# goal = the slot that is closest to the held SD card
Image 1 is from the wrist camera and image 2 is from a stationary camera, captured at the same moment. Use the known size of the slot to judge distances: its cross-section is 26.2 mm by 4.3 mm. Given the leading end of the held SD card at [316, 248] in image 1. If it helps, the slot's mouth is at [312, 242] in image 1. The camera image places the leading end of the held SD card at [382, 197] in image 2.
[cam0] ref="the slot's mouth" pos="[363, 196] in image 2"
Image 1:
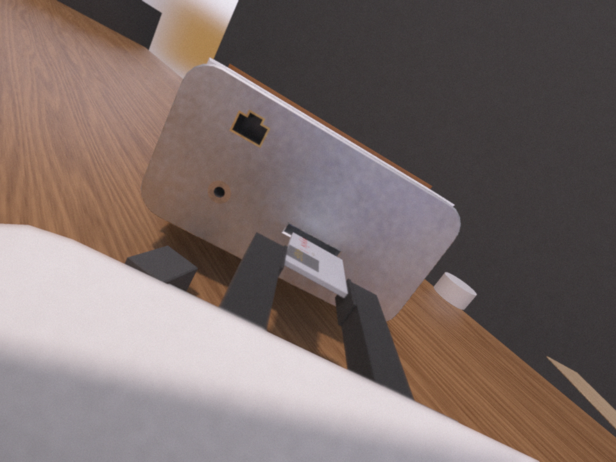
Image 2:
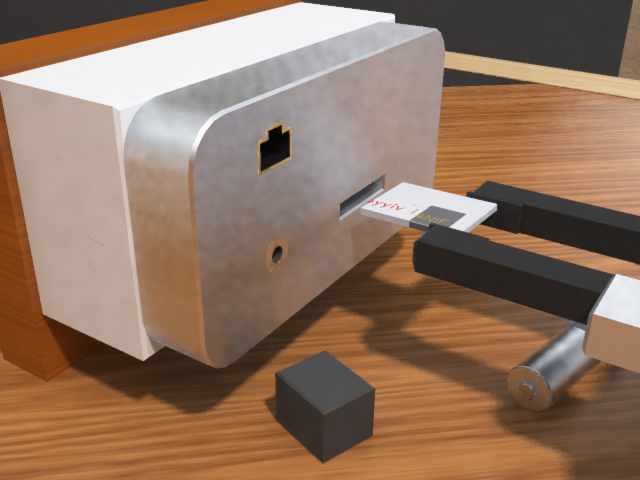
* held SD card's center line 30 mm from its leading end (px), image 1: [314, 276]
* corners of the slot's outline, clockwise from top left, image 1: [288, 223], [340, 251], [335, 259], [283, 232]
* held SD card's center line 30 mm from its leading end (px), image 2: [472, 220]
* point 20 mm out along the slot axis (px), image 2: [422, 212]
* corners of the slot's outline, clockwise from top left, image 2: [341, 204], [384, 176], [383, 188], [340, 218]
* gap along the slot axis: 5.5 mm
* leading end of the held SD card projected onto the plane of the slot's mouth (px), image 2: [366, 193]
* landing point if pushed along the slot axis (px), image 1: [316, 243]

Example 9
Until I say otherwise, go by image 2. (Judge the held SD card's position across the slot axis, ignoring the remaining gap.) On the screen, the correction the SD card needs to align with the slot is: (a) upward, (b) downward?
(b) downward

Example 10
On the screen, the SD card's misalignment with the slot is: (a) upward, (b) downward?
(a) upward

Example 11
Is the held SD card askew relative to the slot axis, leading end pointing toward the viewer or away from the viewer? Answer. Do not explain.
away

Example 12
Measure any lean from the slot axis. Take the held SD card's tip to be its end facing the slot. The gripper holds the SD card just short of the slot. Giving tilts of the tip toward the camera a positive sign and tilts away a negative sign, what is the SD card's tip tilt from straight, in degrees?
-4°

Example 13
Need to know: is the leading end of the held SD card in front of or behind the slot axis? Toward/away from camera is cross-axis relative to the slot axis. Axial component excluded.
behind

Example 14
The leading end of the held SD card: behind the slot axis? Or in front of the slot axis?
behind

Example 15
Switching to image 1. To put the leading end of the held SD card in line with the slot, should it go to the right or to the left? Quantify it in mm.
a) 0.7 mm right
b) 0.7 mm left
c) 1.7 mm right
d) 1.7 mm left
d

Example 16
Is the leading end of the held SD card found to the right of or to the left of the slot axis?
right
